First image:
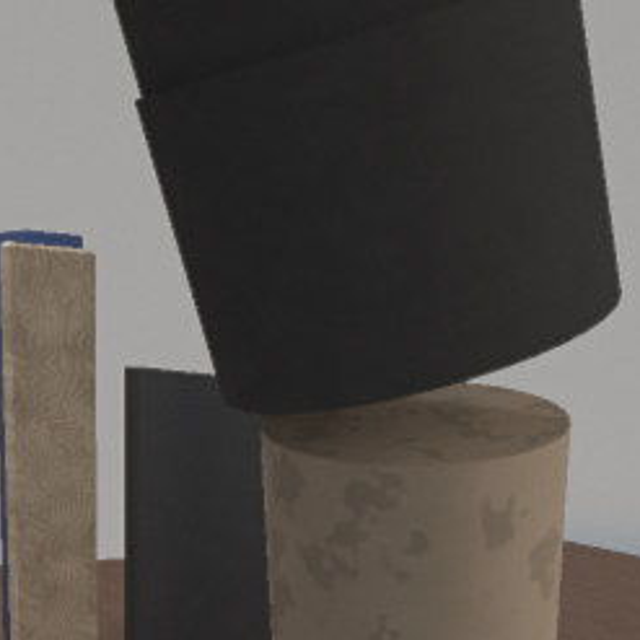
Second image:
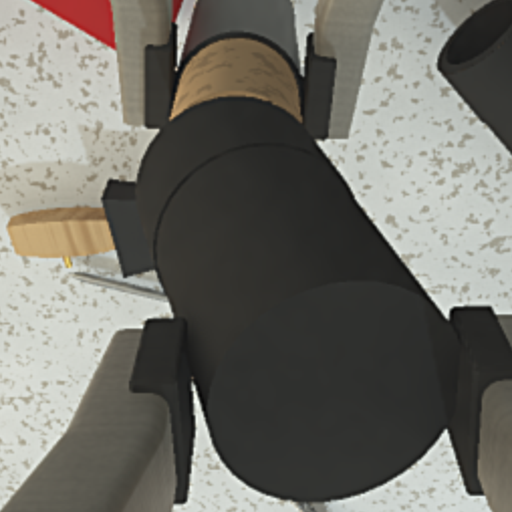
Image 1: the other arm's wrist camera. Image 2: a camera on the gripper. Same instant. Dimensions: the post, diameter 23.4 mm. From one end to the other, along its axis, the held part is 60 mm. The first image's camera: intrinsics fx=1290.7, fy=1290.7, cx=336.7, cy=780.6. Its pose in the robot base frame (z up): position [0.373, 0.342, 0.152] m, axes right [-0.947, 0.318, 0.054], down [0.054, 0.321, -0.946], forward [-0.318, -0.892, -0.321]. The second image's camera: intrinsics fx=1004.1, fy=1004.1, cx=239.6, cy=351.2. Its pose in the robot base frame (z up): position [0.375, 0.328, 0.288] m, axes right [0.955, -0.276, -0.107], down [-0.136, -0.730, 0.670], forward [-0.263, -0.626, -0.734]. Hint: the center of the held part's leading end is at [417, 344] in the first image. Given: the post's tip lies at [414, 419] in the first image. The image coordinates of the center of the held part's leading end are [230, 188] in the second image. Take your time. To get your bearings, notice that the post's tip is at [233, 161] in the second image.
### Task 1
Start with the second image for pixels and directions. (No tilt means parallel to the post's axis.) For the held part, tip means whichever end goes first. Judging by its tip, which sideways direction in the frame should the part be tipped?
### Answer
Right

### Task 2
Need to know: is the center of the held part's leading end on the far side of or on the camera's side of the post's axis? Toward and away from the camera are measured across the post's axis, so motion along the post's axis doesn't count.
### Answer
Far side

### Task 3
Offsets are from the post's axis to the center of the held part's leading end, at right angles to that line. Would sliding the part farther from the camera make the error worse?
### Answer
Yes

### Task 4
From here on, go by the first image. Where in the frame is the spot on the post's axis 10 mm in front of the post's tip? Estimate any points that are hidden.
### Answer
[415, 279]

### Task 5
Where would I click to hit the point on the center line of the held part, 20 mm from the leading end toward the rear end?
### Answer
[353, 49]

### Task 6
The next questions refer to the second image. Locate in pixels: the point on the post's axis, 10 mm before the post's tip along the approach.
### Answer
[232, 183]

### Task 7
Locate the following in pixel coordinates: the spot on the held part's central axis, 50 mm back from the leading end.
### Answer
[312, 350]

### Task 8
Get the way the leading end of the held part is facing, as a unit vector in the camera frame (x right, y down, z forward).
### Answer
[-0.21, -0.52, 0.83]

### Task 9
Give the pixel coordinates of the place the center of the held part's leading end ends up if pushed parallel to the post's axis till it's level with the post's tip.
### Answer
[230, 177]

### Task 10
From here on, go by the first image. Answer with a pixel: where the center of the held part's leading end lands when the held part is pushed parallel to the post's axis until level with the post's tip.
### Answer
[416, 409]

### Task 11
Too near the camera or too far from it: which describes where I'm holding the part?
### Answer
Too far from it.

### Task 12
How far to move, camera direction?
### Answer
2.8 mm toward the camera.

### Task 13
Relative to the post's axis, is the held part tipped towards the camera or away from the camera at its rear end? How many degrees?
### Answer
0 degrees
